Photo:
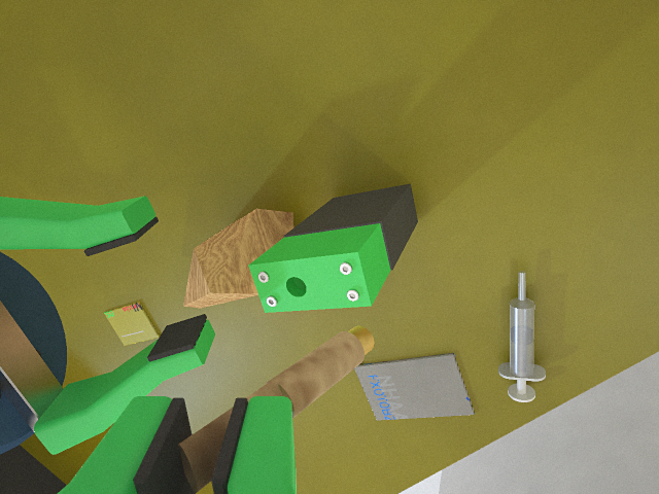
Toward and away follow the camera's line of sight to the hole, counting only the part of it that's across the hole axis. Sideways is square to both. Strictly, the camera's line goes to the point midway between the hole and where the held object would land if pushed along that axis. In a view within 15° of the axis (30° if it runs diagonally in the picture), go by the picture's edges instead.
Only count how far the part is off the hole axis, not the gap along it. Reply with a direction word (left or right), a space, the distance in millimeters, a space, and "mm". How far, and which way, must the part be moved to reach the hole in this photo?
left 27.0 mm
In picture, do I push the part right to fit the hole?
No
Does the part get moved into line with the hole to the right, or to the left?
left
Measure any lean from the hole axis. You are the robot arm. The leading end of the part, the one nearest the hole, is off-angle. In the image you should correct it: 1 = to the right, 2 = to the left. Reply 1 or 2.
2
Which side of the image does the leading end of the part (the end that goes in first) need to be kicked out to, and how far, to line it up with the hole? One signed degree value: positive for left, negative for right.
18°
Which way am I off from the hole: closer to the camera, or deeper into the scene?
Closer to the camera.
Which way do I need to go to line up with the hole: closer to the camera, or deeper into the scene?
Deeper into the scene.
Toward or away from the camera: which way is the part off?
Toward the camera
